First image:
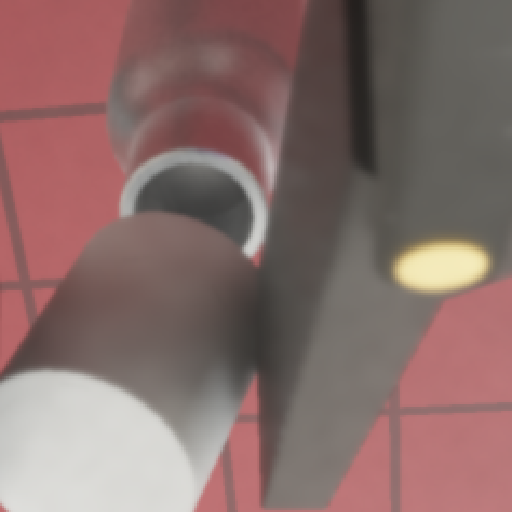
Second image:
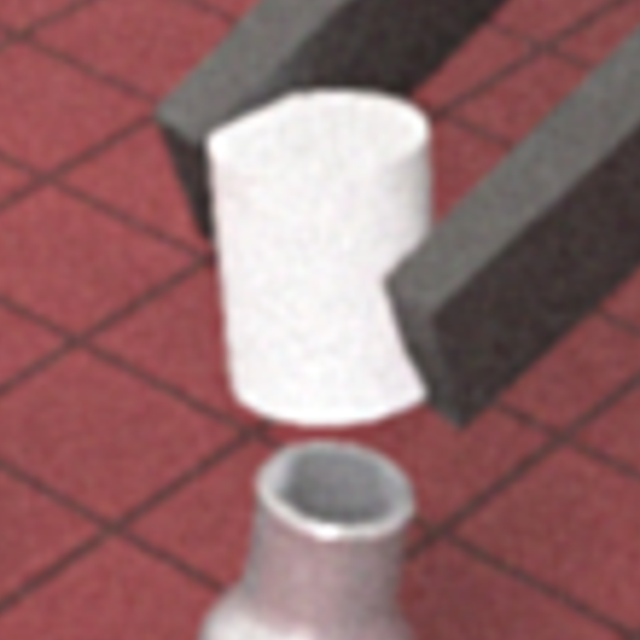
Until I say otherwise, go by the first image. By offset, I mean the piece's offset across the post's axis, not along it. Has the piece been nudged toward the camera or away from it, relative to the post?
Away from it
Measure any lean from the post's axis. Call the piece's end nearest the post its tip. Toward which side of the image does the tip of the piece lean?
Right
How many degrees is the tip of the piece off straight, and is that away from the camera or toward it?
3°, toward the camera
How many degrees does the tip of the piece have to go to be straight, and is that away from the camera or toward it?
3°, away from the camera
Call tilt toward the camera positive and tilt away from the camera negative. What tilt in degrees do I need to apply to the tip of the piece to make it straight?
-3°
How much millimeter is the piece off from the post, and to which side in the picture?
0.8 mm to the left
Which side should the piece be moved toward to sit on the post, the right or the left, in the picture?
right
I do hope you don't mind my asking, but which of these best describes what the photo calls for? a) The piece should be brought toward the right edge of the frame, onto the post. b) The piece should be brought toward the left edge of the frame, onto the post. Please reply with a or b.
a
